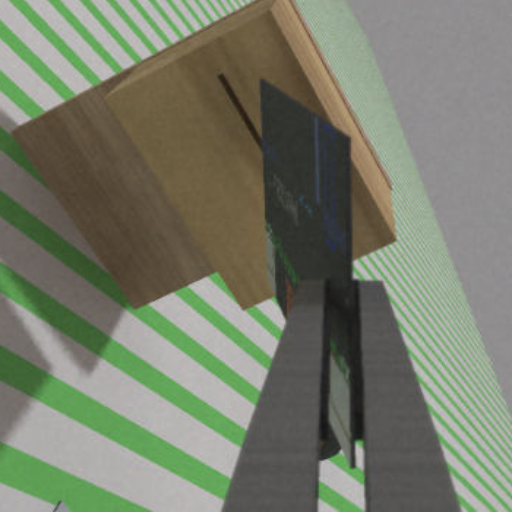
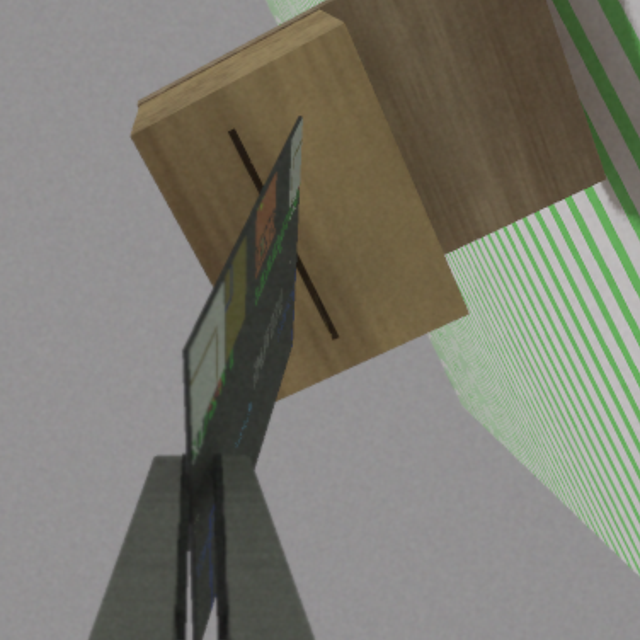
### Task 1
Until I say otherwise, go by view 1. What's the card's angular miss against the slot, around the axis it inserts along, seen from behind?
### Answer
27 degrees clockwise

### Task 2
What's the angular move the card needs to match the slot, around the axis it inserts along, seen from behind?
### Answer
27 degrees counterclockwise

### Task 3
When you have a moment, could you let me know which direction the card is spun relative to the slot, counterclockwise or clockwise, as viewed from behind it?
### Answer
Clockwise

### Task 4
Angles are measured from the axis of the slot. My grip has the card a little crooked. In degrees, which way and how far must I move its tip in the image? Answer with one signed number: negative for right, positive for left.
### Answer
-12°

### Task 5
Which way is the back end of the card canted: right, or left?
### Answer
It's canted right.

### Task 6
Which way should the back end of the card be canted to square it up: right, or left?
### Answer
It should be canted left.

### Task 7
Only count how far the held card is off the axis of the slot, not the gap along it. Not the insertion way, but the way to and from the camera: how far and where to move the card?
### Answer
2.7 mm closer to the camera

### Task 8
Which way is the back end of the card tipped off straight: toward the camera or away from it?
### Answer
The back end is tipped toward the camera.

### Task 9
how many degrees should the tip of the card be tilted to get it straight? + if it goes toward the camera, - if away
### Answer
+12°
